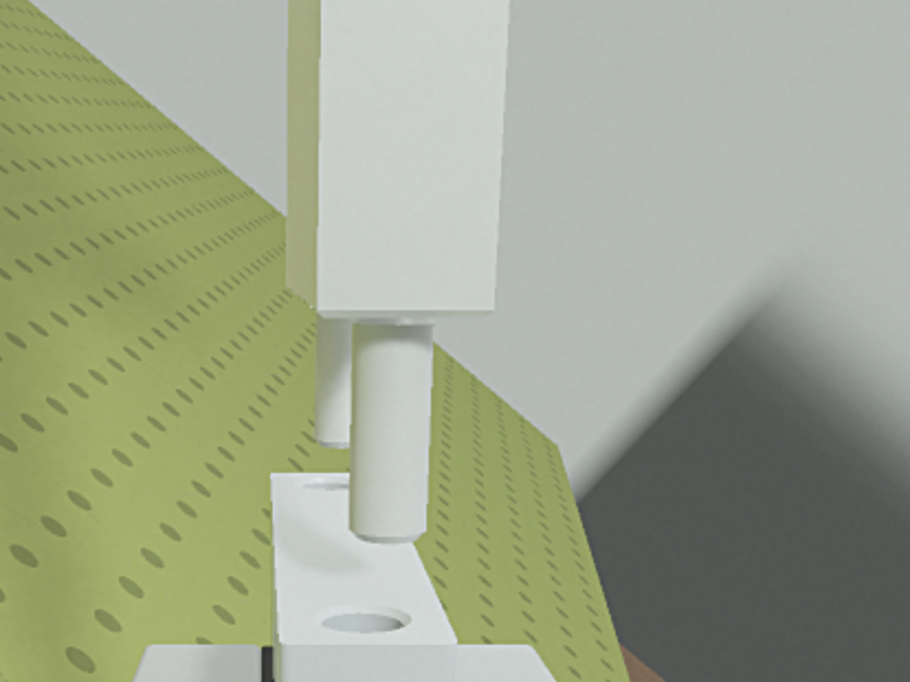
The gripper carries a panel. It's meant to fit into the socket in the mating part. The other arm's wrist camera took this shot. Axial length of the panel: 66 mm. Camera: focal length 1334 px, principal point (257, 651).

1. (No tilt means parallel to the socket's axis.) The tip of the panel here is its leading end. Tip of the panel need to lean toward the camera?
No
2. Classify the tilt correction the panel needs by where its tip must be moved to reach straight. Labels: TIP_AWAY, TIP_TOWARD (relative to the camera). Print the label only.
TIP_AWAY
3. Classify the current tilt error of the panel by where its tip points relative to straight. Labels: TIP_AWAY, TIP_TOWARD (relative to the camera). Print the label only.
TIP_TOWARD
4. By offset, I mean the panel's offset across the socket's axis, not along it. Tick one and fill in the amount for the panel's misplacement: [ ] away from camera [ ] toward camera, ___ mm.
Away from camera, 4.3 mm
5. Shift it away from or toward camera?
Toward
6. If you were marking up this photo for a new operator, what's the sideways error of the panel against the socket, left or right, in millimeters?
Right, 1.2 mm
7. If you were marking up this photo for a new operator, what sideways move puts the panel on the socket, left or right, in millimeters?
Left, 1.2 mm
